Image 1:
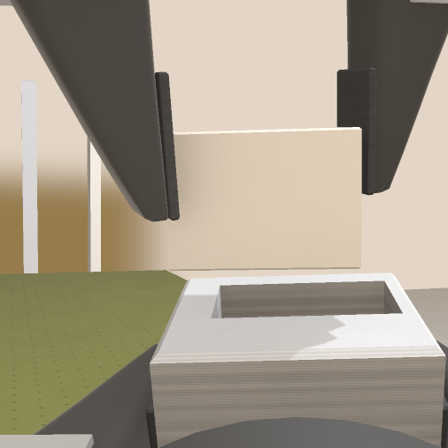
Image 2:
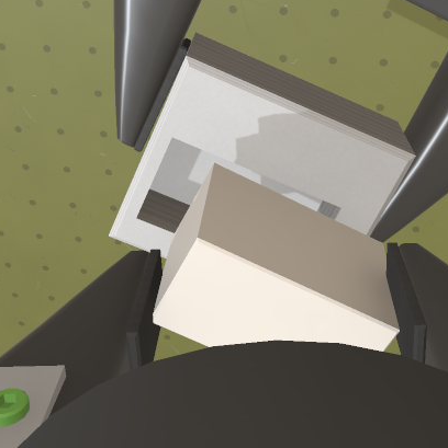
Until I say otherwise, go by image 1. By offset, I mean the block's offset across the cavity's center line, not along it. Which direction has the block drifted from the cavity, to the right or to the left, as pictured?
It has drifted to the left.
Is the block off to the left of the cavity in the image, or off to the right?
It's off to the left.
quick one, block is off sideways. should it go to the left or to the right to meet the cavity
to the right
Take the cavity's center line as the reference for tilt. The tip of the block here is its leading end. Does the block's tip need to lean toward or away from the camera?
It needs to lean away from the camera.
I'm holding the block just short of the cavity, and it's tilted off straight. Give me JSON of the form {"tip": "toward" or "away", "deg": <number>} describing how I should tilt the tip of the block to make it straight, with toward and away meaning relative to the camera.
{"tip": "away", "deg": 5}
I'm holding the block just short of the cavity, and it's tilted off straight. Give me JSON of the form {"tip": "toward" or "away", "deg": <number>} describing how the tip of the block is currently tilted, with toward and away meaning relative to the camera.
{"tip": "toward", "deg": 5}
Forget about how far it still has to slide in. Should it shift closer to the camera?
No
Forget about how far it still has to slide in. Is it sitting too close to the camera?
Yes
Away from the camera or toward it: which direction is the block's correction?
Away from the camera.
